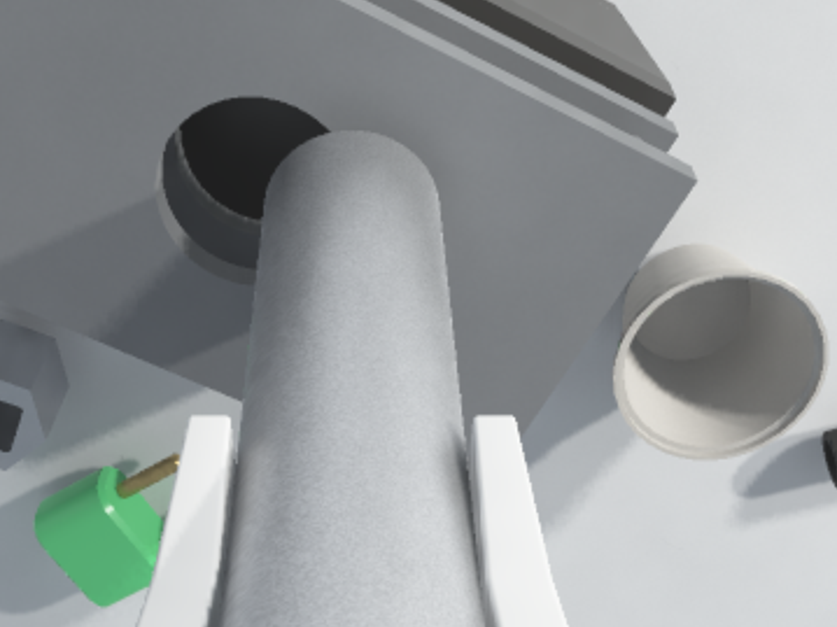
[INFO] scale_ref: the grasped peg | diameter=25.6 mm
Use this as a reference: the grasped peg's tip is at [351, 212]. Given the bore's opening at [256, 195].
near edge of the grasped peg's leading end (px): [369, 132]
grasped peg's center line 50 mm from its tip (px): [351, 421]
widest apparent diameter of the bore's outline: 204 px
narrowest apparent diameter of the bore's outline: 186 px
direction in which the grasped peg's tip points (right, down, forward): [0.00, -0.65, 0.76]
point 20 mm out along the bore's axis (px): [239, 256]
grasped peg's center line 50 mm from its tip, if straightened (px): [329, 397]
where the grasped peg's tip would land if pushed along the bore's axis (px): [352, 203]
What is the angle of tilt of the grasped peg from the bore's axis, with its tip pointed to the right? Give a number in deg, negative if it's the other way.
-4
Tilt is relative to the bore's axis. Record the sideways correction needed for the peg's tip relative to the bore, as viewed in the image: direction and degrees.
Right, 4°
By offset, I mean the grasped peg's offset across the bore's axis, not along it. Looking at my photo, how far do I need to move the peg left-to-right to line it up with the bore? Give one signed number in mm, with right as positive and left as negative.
-14.3 mm
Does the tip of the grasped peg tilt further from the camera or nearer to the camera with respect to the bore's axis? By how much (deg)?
nearer, 3 degrees
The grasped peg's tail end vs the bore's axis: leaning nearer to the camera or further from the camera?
further
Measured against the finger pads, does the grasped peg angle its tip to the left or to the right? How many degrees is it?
0 degrees
